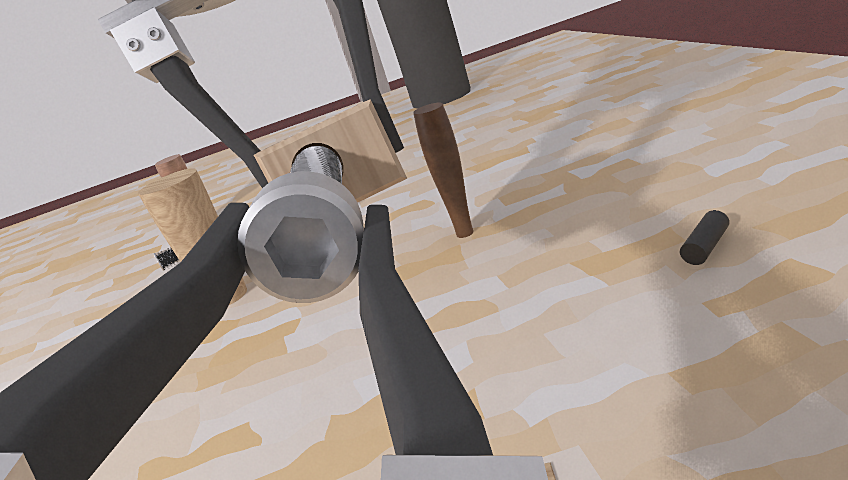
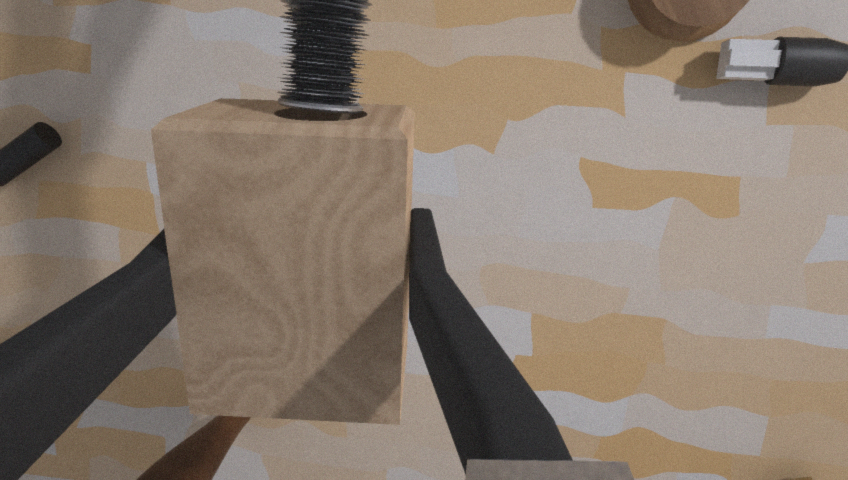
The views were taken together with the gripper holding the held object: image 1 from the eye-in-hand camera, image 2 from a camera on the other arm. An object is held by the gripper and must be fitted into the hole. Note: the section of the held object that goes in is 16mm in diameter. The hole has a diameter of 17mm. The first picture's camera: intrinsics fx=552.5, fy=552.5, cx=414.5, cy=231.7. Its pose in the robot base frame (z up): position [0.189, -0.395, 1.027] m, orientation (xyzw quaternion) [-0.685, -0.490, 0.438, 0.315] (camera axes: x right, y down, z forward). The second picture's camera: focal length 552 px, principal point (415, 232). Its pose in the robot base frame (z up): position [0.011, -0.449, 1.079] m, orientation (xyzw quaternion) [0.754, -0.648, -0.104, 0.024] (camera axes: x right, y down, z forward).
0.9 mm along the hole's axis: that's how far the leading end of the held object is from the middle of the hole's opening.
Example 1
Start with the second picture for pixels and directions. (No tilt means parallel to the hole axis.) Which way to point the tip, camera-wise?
Away from the camera.
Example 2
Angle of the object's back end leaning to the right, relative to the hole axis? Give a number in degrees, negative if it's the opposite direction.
5
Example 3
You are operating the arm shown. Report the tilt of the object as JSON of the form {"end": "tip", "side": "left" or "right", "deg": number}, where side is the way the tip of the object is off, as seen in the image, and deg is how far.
{"end": "tip", "side": "left", "deg": 5}
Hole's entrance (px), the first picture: (317, 168)
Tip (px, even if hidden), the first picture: (317, 168)
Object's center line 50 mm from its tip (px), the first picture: (309, 209)
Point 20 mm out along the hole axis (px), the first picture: (316, 174)
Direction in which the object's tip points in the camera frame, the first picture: [-0.13, -0.30, 0.94]
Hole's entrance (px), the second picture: (321, 113)
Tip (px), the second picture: (320, 108)
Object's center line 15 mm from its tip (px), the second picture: (325, 21)
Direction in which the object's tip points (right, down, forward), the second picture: [-0.11, 0.95, 0.28]
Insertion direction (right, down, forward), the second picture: [-0.03, 0.93, 0.36]
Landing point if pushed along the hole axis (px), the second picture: (320, 113)
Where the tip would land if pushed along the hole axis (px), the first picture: (318, 168)
